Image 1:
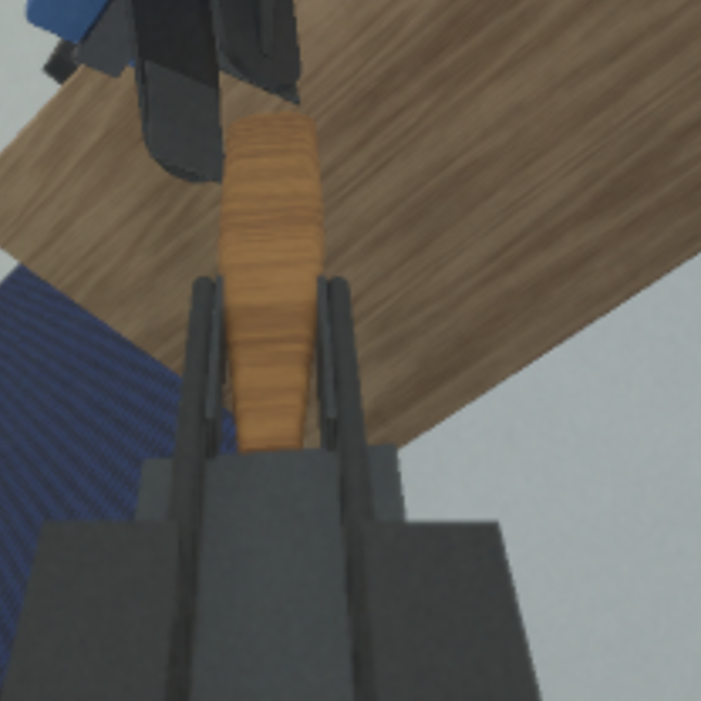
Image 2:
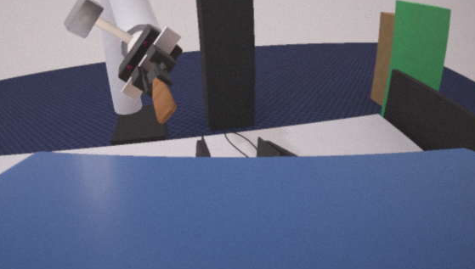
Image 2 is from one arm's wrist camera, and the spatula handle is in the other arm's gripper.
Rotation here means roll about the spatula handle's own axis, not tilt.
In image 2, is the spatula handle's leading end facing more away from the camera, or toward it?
toward
